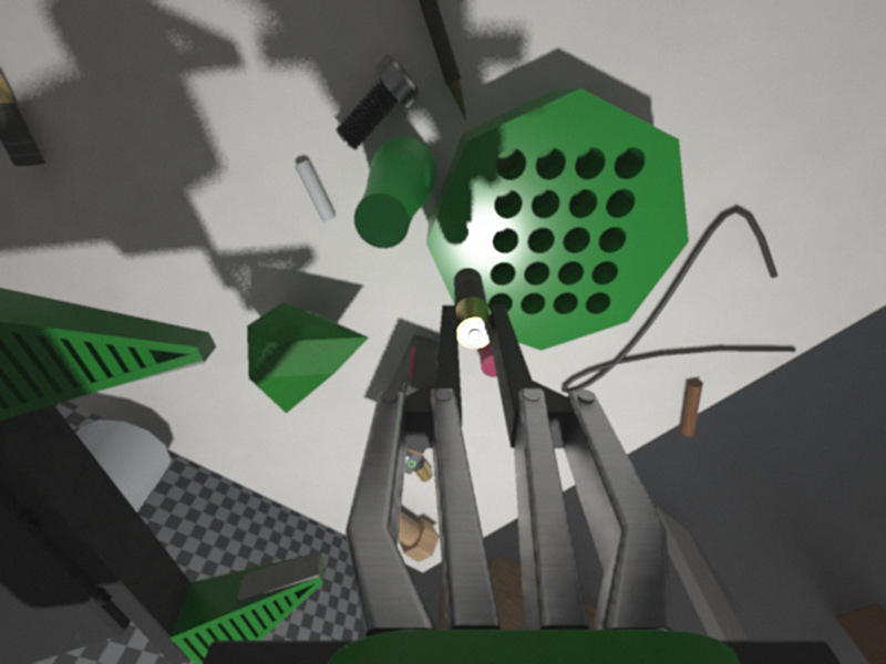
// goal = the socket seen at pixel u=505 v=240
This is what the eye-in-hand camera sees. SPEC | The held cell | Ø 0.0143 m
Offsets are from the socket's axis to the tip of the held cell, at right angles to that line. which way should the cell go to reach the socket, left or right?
right
